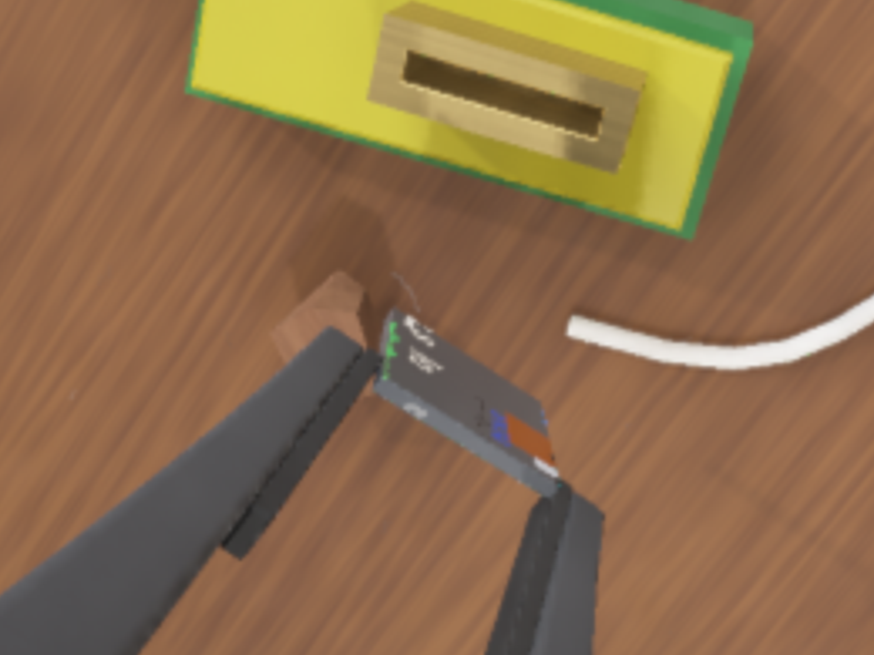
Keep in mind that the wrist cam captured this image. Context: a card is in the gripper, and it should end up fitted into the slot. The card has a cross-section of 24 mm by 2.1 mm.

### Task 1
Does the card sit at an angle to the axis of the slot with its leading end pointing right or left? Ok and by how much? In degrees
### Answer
Left, 13°
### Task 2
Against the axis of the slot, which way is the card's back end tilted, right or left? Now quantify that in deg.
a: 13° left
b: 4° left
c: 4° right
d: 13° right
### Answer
d
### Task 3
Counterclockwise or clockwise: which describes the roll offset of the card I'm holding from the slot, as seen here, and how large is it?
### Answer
Clockwise, 22°.
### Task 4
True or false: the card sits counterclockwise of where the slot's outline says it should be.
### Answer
False.
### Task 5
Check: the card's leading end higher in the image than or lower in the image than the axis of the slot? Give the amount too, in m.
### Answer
Lower, 0.0362 m
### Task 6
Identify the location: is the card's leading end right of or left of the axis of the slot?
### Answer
Left
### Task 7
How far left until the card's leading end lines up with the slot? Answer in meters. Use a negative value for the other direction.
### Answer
-0.0070
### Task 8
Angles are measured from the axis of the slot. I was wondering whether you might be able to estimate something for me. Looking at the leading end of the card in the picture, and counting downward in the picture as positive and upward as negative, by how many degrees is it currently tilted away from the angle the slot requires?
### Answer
+7°
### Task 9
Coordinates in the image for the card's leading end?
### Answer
[464, 361]
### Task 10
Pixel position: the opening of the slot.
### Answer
[502, 95]
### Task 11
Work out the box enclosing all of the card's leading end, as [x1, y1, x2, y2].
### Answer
[385, 306, 541, 413]
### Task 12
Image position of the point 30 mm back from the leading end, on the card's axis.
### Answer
[468, 434]
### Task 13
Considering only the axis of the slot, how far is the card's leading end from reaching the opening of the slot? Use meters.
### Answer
0.0027 m
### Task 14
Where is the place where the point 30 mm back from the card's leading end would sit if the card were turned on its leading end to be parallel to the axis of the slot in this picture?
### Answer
[409, 465]
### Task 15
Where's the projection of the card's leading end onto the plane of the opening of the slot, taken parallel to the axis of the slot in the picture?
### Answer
[468, 353]
